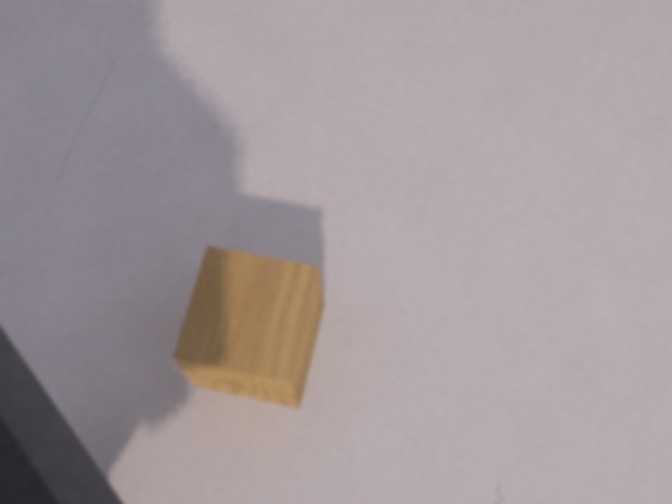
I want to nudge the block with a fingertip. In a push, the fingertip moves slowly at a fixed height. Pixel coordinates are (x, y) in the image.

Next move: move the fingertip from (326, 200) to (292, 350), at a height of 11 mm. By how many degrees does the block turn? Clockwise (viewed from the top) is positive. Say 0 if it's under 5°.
43
